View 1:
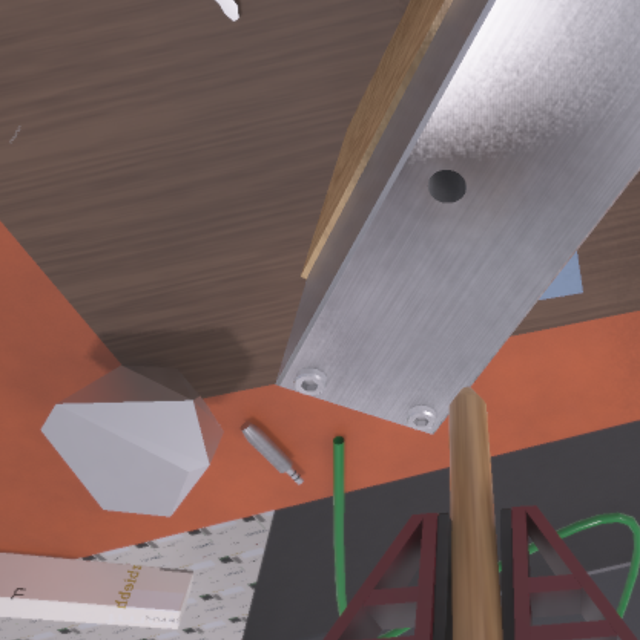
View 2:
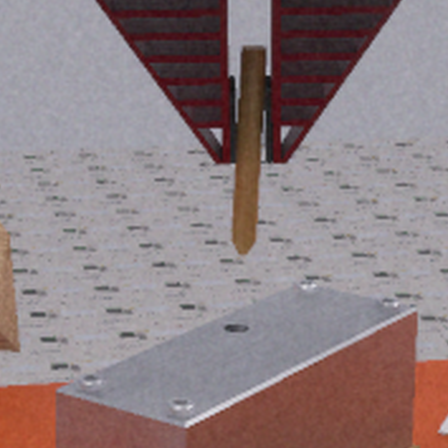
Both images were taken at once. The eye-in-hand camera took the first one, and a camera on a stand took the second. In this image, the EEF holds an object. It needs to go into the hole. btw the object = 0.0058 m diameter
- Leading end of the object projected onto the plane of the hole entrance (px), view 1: (466, 291)
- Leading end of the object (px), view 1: (466, 391)
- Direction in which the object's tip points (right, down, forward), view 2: [-0.04, 0.98, 0.21]
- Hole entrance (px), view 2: (236, 328)
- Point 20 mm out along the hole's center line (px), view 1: (444, 256)
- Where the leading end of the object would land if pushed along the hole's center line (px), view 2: (240, 359)
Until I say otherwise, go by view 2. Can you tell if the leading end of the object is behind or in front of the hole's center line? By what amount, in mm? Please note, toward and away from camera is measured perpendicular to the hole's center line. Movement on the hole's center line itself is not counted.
22.4 mm in front
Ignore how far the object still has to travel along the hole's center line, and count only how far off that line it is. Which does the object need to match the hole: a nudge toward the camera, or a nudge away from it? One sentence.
It needs a nudge away from the camera.
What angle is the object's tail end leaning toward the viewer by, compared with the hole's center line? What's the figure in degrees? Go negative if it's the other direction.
+1
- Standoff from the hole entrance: 25.3 mm
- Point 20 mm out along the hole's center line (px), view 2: (237, 249)
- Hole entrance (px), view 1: (447, 186)
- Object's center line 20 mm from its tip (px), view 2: (247, 169)
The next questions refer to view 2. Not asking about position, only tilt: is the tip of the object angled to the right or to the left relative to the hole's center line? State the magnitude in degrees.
2° left
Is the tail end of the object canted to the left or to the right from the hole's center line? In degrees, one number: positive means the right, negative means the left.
+2
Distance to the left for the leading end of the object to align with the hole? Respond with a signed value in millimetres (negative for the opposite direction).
+1.2
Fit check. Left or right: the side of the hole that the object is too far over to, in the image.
Right
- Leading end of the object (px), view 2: (242, 254)
